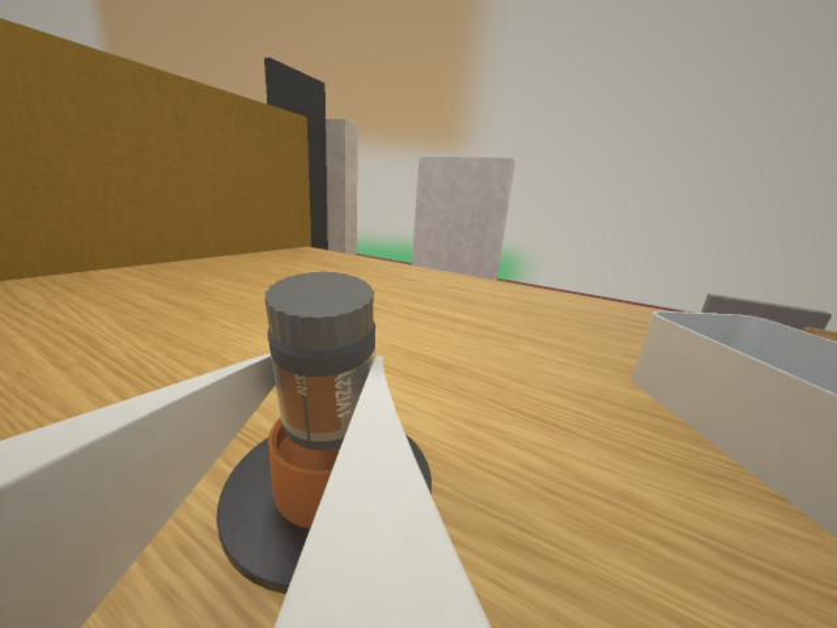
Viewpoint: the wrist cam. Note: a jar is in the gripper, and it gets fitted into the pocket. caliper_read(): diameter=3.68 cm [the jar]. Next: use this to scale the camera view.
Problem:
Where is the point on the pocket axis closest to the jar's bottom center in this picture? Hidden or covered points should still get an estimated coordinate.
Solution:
[331, 409]
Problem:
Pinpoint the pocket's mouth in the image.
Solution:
[331, 427]
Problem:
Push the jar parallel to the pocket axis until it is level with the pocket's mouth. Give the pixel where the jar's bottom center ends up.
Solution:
[329, 434]
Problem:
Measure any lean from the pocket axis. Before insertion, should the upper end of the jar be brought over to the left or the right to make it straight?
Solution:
right
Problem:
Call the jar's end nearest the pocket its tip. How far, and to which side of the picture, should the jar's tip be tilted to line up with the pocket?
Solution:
1.8° to the left
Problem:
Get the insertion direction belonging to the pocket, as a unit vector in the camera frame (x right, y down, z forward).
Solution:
[-0.07, 0.94, 0.33]
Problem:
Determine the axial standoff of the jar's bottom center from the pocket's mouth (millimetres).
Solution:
9 mm
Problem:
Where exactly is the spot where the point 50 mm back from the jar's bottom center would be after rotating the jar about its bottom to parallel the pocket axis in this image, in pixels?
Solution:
[327, 303]
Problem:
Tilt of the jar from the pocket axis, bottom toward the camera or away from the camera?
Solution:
away
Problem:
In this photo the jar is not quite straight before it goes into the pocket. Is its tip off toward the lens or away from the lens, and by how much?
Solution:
Away from the lens, 9.7°
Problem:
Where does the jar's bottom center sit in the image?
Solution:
[329, 416]
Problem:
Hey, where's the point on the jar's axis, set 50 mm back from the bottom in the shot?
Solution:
[322, 313]
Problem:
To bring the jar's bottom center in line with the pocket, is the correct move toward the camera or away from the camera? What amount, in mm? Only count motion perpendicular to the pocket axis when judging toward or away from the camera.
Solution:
away, 5 mm
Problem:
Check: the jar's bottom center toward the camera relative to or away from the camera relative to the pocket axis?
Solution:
toward
